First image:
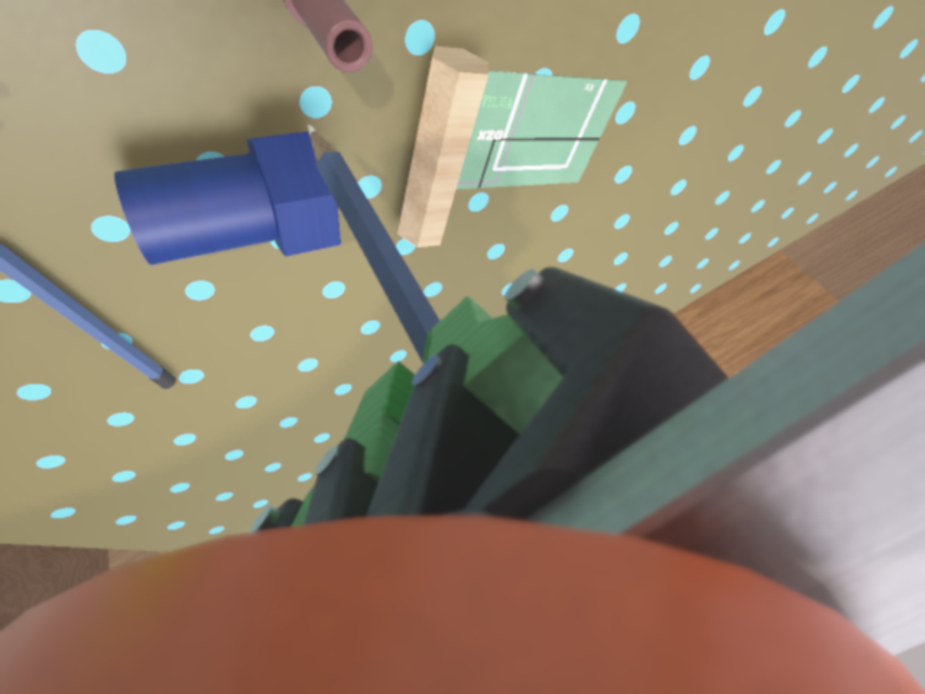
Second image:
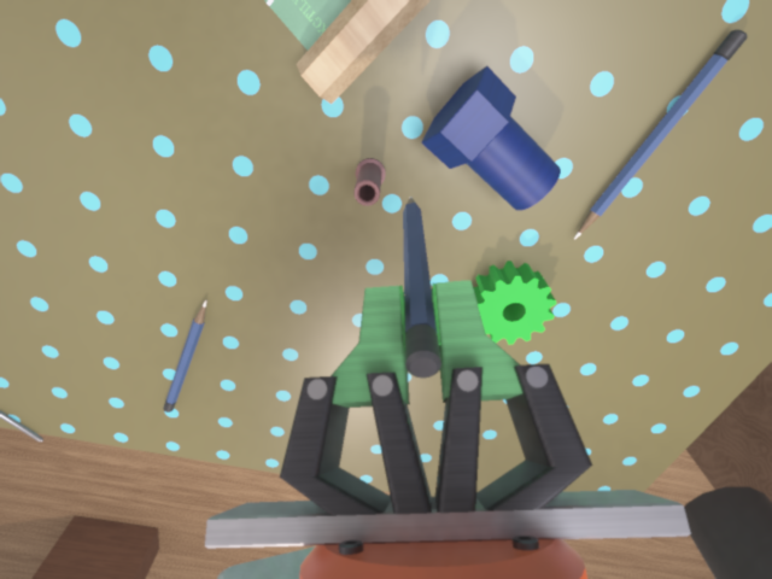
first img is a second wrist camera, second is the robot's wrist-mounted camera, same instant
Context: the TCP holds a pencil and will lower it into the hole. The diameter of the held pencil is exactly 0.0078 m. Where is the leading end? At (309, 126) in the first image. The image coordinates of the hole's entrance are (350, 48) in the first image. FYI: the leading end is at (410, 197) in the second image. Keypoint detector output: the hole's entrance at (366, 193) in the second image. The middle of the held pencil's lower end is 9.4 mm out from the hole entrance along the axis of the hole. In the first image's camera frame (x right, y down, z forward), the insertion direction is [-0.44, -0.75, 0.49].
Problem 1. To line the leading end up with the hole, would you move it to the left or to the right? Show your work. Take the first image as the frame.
Leading end at (309, 126), hole at (350, 48)
Gap along the axis ≈ 9.4 mm
Pushed straight in, it lands at (299, 108)
Its miss has a component of 62.9 px to the left
Scale that way ≈ 3.66 px/mm
Offset = 62.9 / 3.66 = 17.2 mm
So: Right

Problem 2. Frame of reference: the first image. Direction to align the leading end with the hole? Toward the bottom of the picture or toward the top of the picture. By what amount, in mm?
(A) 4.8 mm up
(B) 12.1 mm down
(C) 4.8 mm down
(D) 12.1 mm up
D

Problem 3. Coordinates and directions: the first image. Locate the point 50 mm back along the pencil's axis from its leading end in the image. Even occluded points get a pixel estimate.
(377, 245)

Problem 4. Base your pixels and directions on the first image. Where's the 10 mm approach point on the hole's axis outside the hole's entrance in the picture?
(362, 65)

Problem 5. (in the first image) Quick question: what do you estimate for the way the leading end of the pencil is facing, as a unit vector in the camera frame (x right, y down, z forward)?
[-0.45, -0.75, 0.49]

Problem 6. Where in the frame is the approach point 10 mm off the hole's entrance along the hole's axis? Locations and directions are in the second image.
(365, 200)

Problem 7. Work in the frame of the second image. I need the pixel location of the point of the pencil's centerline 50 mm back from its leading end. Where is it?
(414, 241)

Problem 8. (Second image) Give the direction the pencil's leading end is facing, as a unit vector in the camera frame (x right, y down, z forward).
[0.03, -0.51, 0.86]

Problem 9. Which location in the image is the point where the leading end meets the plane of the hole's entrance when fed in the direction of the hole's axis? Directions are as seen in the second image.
(410, 190)
